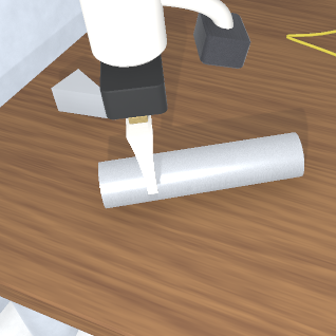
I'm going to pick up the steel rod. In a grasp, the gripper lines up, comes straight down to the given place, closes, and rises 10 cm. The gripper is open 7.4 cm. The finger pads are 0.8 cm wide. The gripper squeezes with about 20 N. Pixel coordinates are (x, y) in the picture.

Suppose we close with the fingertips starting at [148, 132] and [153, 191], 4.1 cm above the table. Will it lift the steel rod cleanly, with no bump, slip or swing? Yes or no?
No
